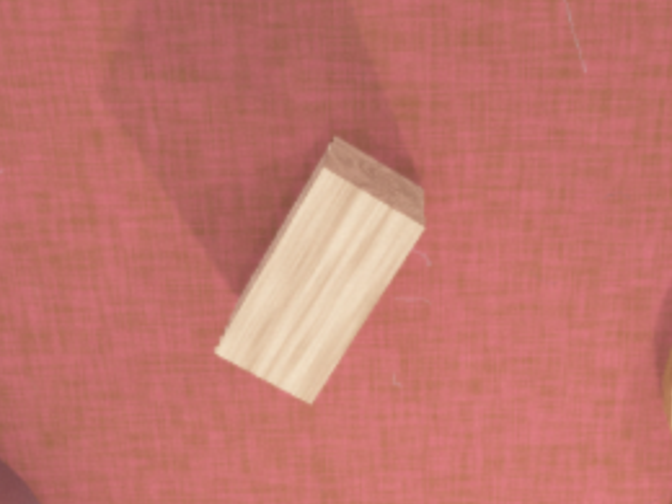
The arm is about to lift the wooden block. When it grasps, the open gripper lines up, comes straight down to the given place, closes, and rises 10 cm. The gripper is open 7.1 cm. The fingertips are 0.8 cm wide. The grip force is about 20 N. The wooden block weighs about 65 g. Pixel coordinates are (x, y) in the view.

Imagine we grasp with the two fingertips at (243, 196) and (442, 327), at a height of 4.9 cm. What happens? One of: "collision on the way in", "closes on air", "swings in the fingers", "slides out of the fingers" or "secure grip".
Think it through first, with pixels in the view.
Way in: clear.
Between the pads: nothing. They close 0.4 cm short of it.
Answer: closes on air
